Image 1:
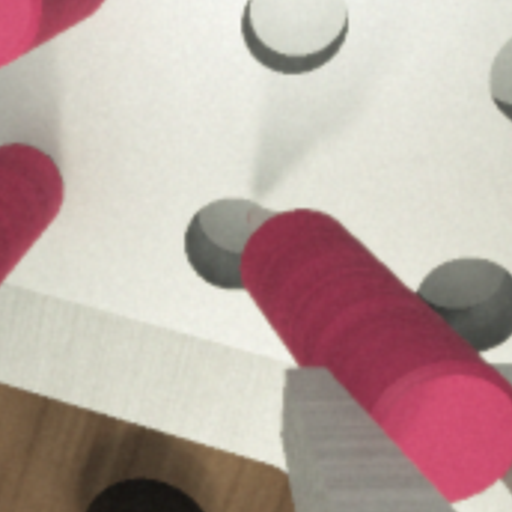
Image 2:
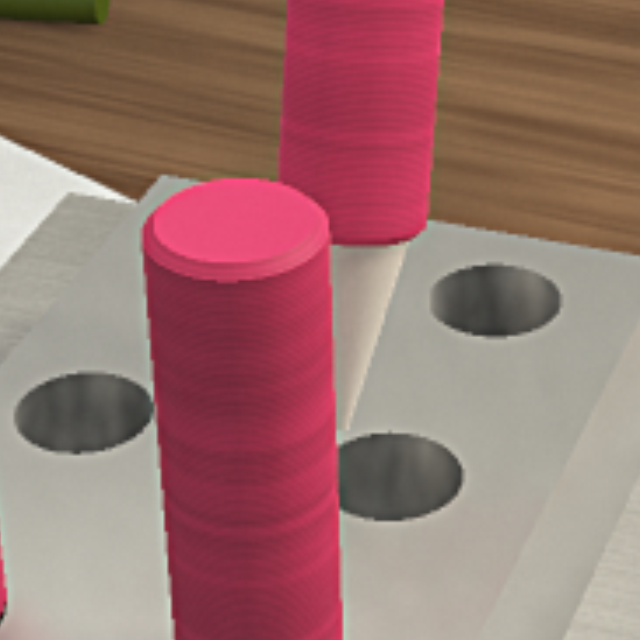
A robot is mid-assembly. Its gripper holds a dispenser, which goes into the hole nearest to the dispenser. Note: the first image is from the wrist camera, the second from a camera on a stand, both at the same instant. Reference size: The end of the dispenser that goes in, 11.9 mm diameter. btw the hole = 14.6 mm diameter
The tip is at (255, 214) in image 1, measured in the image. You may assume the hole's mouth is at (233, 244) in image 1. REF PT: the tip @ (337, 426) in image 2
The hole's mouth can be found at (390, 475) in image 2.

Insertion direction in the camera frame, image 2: [0.05, 0.83, 0.55]
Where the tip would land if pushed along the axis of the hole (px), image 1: (257, 208)
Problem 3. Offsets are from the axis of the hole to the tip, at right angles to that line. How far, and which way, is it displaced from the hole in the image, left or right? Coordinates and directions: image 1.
2 mm right
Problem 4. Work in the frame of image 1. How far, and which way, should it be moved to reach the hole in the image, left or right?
2 mm left
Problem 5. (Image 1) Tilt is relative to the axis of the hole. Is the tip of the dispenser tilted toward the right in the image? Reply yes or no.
no
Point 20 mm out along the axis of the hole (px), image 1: (222, 285)
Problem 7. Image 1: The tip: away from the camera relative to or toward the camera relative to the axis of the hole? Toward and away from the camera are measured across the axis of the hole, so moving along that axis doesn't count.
Toward
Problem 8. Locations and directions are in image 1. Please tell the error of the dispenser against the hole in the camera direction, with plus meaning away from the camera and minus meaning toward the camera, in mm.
-6 mm
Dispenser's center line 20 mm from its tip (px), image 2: (349, 232)
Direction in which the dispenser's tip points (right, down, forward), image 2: [-0.05, 0.96, 0.29]
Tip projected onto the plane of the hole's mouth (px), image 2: (337, 452)
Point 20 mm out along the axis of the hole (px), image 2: (386, 307)
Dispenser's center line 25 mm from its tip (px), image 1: (306, 273)
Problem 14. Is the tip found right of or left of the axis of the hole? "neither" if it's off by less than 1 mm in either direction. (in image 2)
Left
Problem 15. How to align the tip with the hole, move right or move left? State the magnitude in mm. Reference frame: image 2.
5 mm right
